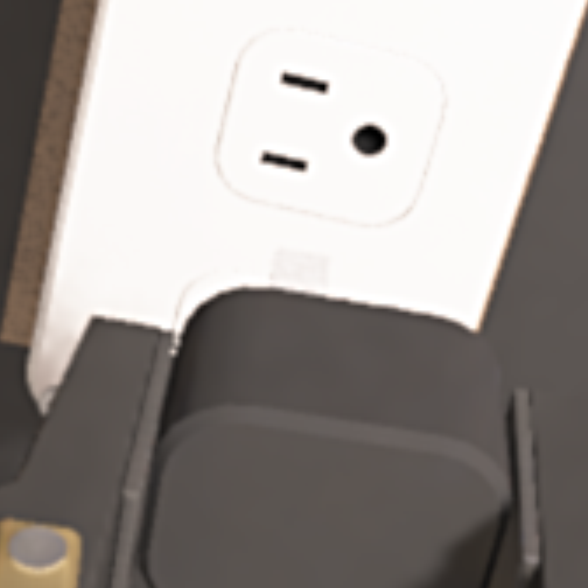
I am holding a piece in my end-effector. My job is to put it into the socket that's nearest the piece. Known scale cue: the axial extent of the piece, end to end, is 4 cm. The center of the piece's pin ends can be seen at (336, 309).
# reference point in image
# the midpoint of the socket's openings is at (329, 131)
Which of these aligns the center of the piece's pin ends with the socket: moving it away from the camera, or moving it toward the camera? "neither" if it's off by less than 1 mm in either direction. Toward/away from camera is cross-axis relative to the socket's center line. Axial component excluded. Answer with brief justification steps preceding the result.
Tip at (336, 309), socket at (329, 131)
Gap along the axis ≈ 52.7 mm
Pushed straight in, it lands at (342, 116)
Its miss has a component of 14.7 px toward the camera
Scale that way ≈ 6.39 px/mm
Offset = 14.7 / 6.39 = 2.3 mm
=> away
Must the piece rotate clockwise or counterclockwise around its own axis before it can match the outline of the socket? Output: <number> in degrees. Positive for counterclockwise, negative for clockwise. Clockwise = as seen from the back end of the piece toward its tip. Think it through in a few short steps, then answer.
Across its tip, its midline runs from (265, 297) to (407, 321)
Matched to the socket, that would run from (266, 293) to (406, 324)
So it's rolled about 4° counterclockwise
=> -4
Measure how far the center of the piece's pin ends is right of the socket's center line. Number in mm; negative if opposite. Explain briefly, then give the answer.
Tip at (336, 309), socket at (329, 131)
Gap along the axis ≈ 52.7 mm
Pushed straight in, it lands at (342, 116)
Its miss has a component of 12.4 px right
Scale that way ≈ 7.05 px/mm
Offset = 12.4 / 7.05 = 1.8 mm
=> 1.8
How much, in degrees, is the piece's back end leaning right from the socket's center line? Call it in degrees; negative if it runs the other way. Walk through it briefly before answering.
Tip at (336, 309)
30 mm back along its center line: (326, 474)
If it were straight, that would be at (331, 467)
The difference has a component of 4.5 px left
At about 10.22 px/mm, that's 4.5 / 10.22 = 0.4 mm
Its back end leans asin(0.4 / 30) = 1° that way, so its tip points right
=> -1
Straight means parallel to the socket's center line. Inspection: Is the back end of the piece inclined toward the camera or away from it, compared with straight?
The back end is inclined 2° away from the camera.
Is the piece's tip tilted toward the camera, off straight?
Yes.
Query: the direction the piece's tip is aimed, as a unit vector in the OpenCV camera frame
[-0.02, -0.49, 0.87]
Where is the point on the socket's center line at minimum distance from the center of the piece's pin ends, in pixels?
(320, 325)
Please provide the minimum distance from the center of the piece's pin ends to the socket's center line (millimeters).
2.9 mm
